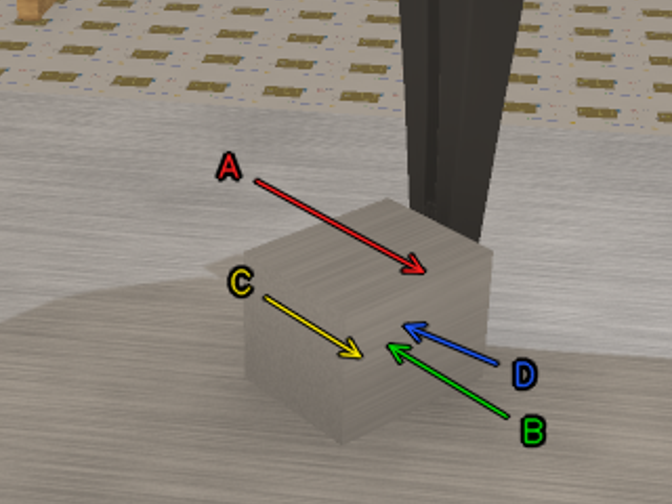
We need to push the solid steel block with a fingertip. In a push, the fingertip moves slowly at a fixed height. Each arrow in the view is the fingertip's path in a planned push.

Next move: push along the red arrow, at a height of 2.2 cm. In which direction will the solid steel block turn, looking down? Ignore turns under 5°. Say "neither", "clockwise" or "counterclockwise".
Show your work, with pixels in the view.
The push goes from [256, 181] to [422, 271].
In the view, it goes mostly right.
The center of mass is at [366, 315]. Projected to the push's height, it's at [366, 300].
The push's line passes above the center of mass.
Pushing right, above the center of mass, turns it clockwise.
Answer: clockwise
